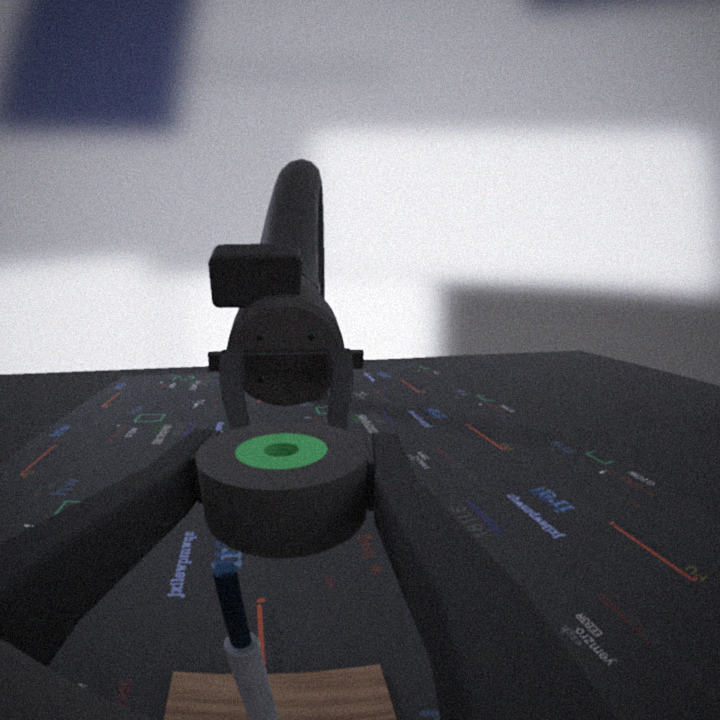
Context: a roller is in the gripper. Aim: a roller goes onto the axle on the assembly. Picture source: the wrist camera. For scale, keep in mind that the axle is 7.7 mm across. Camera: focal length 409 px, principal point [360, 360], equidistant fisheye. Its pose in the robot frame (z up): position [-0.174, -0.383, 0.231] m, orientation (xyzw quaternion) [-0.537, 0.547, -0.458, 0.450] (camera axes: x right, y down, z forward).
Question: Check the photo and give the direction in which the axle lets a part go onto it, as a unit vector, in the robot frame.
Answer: [0.00, 0.00, -1.00]

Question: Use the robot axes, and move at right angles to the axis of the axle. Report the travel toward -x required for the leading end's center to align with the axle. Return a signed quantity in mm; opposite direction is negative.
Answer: 1.4

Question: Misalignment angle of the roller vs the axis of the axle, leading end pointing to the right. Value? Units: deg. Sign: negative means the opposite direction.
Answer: 0.0

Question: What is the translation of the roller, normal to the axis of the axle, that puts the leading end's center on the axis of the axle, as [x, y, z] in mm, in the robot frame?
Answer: [-1.4, 20.7, 0.0]

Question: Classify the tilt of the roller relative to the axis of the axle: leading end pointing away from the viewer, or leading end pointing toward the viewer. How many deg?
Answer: 0.0 degrees

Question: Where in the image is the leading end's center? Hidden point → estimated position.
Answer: [285, 511]

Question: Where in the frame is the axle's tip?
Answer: [223, 567]

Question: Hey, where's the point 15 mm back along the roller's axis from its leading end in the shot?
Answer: [282, 462]

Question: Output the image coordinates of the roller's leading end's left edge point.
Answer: [206, 519]

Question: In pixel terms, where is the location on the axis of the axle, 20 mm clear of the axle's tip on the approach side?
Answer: [213, 512]

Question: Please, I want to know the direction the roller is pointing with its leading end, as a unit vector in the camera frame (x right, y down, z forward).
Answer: [0.00, 0.98, 0.18]

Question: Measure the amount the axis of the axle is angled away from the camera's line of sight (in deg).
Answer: 52.1 degrees

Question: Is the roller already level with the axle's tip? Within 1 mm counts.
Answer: no

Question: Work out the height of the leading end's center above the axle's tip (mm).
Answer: 20.8 mm

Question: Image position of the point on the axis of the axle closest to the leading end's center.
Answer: [212, 510]

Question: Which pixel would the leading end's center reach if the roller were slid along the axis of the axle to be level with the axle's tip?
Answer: [291, 569]

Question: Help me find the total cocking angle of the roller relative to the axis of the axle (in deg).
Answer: 0.0 degrees
